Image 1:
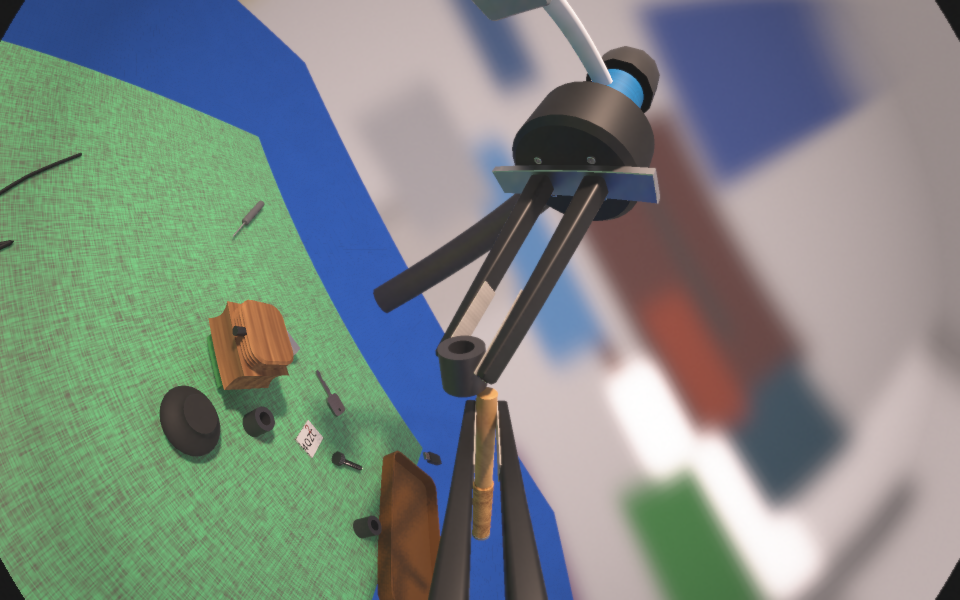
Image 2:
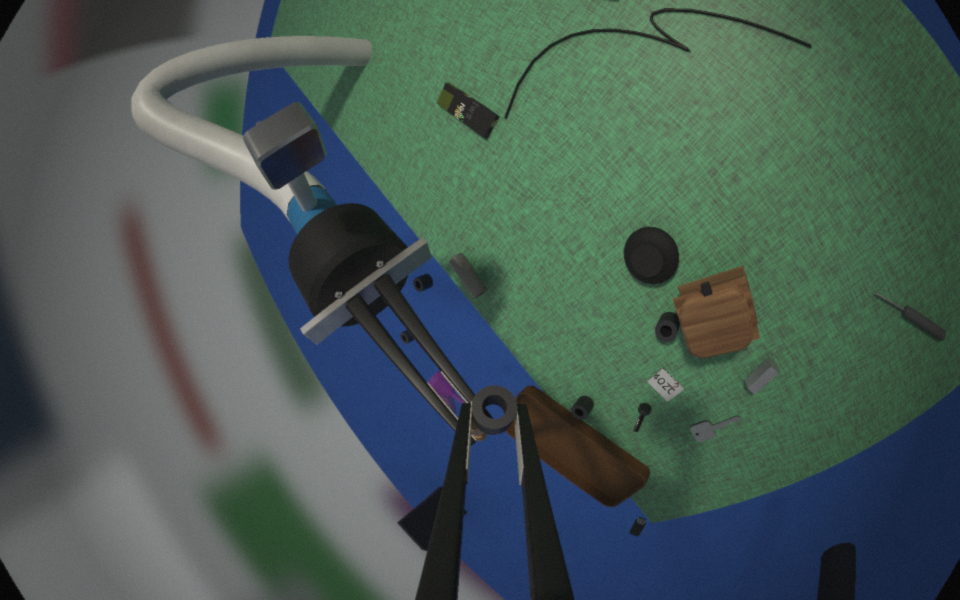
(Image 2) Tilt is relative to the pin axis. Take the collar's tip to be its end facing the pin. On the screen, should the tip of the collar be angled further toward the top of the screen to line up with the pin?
Yes

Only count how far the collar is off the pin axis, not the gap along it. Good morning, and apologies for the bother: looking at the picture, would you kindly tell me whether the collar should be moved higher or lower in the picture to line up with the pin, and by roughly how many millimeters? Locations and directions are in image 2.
Lower, by 3.3 mm

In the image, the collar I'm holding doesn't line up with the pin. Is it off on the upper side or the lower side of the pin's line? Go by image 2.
upper

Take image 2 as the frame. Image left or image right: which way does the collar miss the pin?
Image right

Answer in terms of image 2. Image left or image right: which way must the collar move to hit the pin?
Image left
